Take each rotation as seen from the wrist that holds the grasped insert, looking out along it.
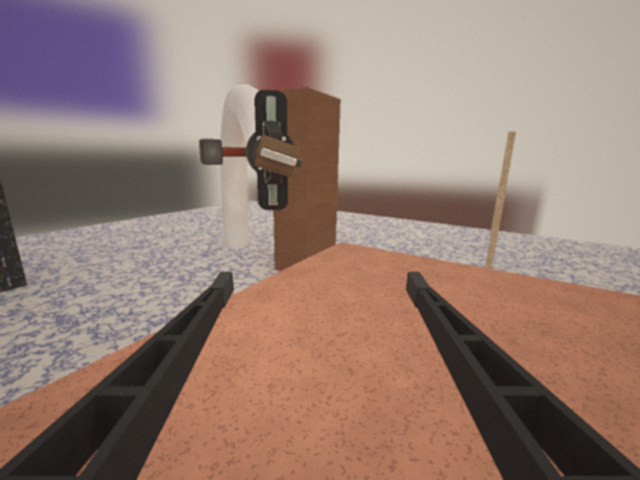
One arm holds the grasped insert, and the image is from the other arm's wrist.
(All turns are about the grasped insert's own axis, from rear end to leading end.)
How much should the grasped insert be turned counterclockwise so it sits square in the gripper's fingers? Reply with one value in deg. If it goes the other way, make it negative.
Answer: -17
